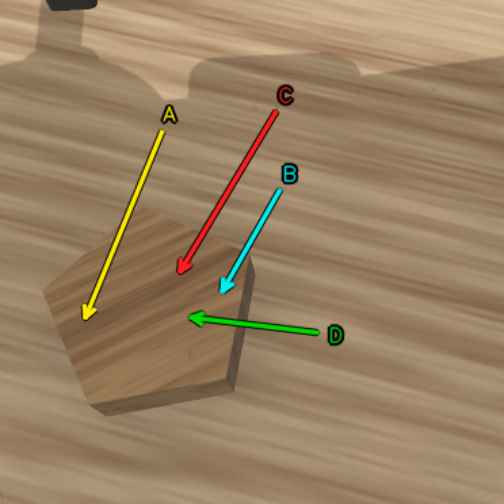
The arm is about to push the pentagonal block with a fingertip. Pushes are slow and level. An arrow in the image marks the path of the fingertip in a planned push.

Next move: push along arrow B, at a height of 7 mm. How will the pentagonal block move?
It slides, and turns clockwise by about 30° (seen from above).

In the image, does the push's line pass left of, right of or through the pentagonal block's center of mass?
Right of it

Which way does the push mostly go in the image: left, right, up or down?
down

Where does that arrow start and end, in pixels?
From [279, 190] to [222, 291]
